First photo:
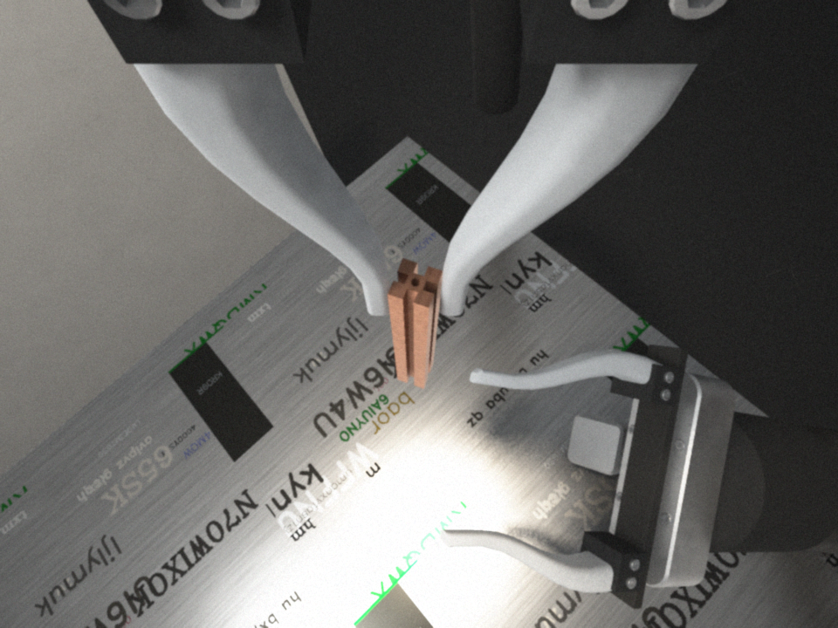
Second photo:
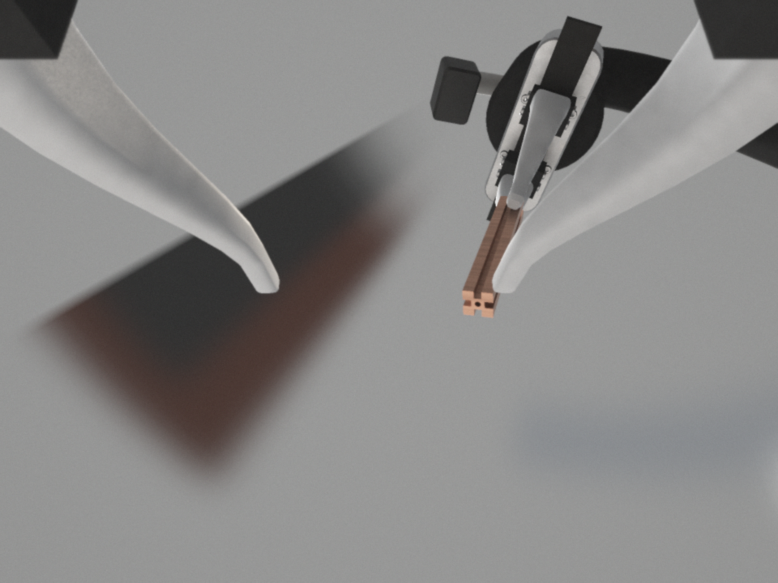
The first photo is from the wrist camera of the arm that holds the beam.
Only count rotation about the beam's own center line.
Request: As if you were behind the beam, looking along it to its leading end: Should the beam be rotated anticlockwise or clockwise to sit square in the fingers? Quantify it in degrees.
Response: 20° anticlockwise

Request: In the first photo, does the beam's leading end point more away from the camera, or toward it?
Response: Away

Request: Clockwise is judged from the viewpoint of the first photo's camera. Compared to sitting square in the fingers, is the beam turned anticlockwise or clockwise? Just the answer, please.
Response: Clockwise

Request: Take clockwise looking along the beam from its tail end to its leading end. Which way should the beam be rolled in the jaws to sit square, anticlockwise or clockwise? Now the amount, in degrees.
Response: 20° anticlockwise
